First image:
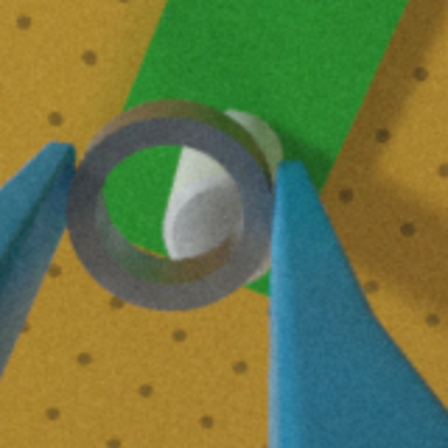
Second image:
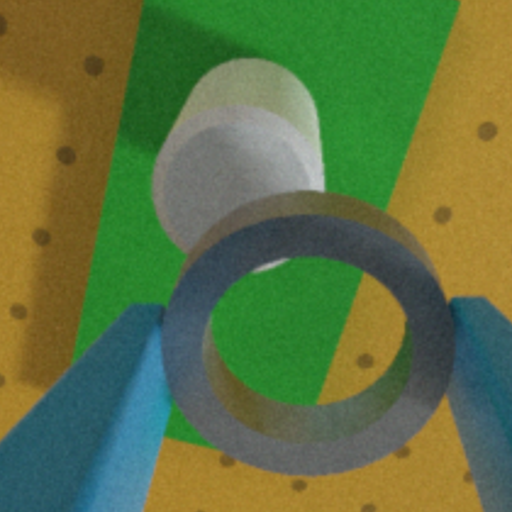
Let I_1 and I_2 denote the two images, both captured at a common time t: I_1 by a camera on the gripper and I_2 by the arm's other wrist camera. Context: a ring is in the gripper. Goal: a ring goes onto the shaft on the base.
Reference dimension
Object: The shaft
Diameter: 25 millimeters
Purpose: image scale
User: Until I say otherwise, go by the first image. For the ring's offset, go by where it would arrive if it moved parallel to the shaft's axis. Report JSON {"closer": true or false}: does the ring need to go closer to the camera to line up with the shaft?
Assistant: {"closer": false}
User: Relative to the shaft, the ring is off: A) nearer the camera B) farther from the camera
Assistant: A
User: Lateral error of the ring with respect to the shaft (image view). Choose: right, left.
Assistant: Left
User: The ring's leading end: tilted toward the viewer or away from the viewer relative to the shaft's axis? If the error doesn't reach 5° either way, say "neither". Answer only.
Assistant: neither
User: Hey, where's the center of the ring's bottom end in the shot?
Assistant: [174, 193]
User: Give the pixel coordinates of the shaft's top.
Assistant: [223, 236]
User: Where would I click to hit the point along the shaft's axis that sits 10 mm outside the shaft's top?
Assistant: [220, 259]
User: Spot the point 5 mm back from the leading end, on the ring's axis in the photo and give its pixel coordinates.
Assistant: [172, 204]
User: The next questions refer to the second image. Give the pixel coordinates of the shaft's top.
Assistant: [237, 197]
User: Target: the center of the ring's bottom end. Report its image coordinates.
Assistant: [307, 322]
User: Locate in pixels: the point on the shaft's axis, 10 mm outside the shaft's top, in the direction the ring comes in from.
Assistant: [233, 220]
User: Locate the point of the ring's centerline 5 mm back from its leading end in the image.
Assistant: [307, 338]
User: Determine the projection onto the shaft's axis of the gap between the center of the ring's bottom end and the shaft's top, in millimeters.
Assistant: 12.5 mm
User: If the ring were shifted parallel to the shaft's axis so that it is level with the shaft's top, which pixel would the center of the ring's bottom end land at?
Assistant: [306, 285]
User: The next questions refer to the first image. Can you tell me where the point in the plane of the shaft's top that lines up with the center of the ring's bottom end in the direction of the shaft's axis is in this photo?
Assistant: [181, 167]
